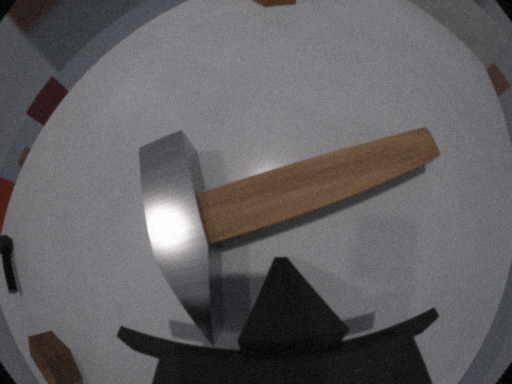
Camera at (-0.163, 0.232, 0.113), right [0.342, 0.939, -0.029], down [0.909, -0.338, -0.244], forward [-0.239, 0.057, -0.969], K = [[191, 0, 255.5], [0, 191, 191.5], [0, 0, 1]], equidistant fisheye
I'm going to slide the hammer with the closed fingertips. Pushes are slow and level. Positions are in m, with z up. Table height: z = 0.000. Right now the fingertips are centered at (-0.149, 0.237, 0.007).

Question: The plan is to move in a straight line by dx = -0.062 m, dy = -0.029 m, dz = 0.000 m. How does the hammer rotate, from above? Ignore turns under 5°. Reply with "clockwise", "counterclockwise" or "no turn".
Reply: counterclockwise

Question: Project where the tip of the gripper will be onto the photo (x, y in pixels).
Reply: (198, 175)
